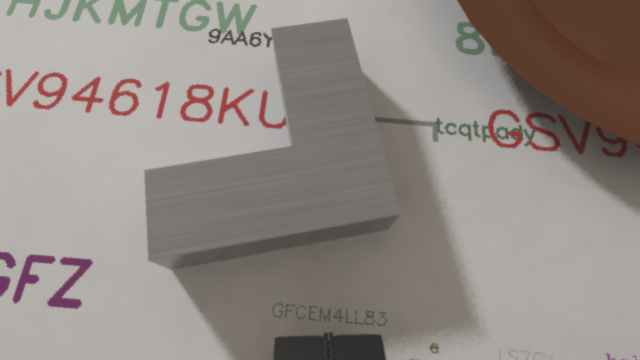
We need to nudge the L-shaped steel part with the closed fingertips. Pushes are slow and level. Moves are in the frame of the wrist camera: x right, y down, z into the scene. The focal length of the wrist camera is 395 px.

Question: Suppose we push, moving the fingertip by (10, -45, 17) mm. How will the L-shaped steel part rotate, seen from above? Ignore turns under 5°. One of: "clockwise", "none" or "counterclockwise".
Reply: counterclockwise

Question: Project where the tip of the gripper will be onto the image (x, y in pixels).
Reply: (355, 195)

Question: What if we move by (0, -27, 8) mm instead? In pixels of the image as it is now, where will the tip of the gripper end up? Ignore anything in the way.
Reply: (327, 252)
